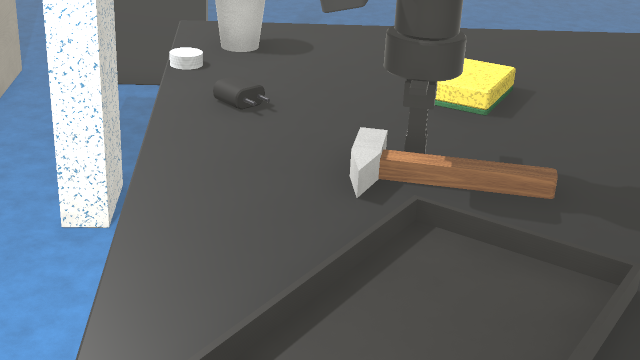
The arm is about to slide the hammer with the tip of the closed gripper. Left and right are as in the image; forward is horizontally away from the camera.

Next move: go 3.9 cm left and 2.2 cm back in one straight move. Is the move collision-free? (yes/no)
no
